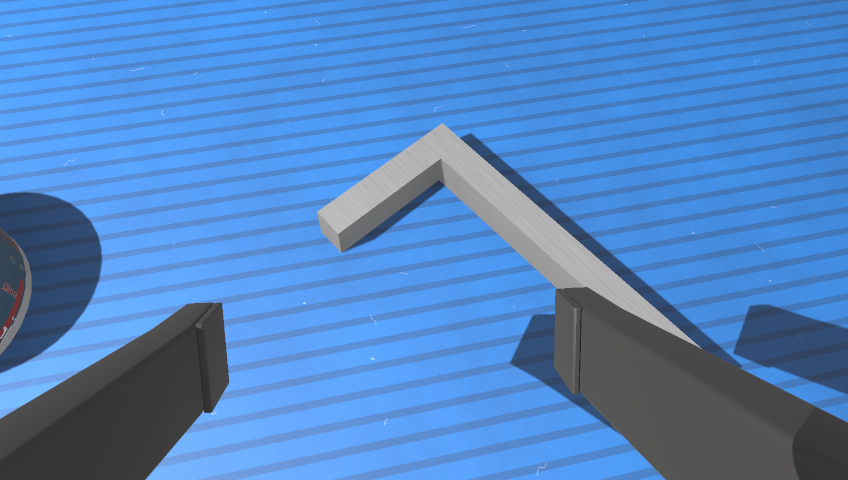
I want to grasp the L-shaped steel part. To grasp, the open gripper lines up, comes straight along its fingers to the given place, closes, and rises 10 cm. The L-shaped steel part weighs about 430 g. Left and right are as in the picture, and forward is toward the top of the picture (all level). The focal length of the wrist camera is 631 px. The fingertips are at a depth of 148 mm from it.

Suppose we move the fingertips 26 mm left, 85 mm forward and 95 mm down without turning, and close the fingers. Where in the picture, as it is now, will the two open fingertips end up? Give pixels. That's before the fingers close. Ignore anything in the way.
(248, 227) and (427, 221)

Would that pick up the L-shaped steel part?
No.

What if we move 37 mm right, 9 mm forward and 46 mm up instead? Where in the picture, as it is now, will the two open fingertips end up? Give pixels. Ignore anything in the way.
(380, 206) and (802, 192)

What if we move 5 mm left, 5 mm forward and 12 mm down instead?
(221, 339) and (523, 326)

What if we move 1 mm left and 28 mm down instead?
(246, 378) and (527, 364)

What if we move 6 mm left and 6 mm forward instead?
(202, 319) and (525, 305)

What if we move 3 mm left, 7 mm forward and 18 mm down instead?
(233, 341) and (524, 328)

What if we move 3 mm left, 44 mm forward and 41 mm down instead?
(267, 253) and (504, 245)

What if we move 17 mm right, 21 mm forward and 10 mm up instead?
(300, 243) and (623, 231)

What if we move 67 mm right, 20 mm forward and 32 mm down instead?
(493, 316) and (747, 305)
